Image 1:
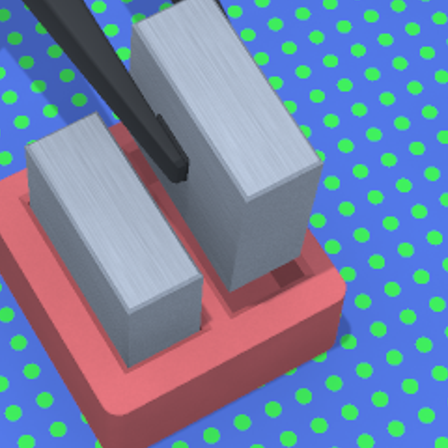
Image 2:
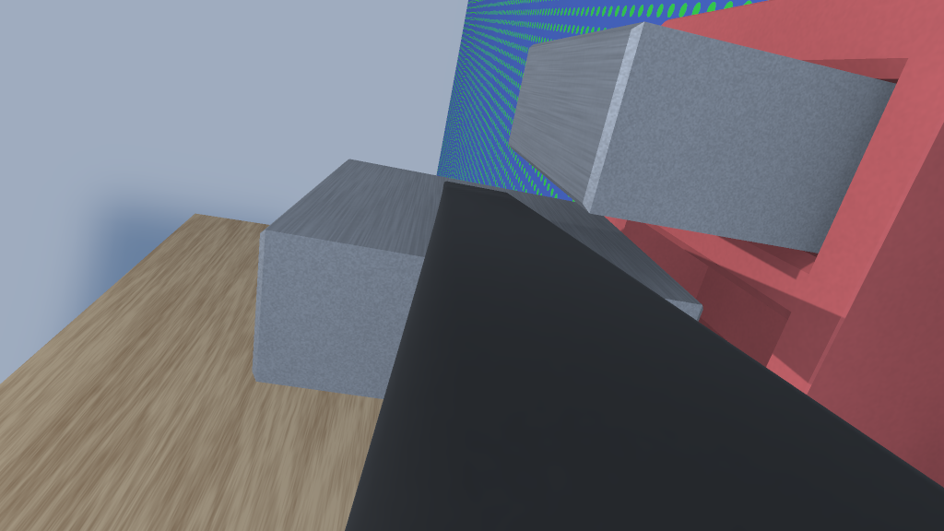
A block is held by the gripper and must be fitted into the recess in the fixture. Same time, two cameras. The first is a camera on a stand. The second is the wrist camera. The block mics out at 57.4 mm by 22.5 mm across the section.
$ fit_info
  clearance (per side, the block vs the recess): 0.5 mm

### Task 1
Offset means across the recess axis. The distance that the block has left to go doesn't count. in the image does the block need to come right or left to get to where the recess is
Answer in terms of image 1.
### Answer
right
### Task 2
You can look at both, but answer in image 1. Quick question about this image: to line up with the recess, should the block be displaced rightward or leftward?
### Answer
It should be displaced rightward.
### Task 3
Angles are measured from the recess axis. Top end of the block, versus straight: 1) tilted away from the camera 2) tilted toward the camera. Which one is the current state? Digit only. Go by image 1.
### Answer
2
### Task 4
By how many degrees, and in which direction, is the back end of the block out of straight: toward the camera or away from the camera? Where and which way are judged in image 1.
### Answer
3°, toward the camera
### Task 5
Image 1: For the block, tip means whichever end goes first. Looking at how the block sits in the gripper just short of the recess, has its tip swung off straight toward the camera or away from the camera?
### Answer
Its tip has swung 3° away from the camera.
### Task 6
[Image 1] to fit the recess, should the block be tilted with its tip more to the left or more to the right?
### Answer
right
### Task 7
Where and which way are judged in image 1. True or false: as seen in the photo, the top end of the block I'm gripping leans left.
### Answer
False
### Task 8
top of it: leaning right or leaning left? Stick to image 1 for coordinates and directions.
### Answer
right
